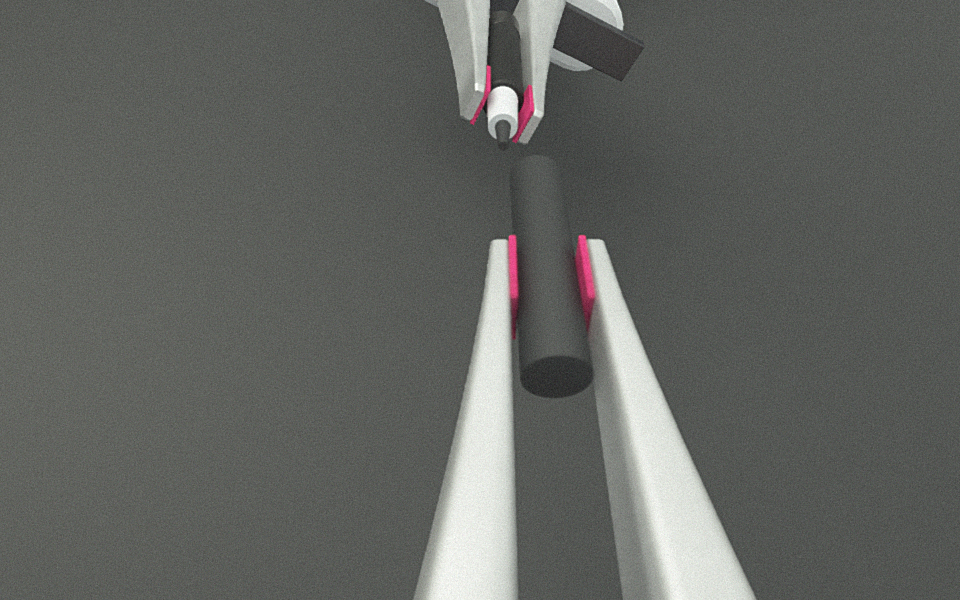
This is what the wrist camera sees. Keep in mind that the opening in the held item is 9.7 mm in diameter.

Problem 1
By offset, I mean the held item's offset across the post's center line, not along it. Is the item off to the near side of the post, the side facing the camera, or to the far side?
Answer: near
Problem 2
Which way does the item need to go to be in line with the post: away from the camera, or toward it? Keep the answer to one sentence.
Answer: It needs to go away from the camera.
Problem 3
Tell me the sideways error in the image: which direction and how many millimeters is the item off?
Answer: Right, 7.6 mm
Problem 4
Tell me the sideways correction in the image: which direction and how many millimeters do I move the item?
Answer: Left, 7.6 mm
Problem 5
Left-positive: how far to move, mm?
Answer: 7.6 mm
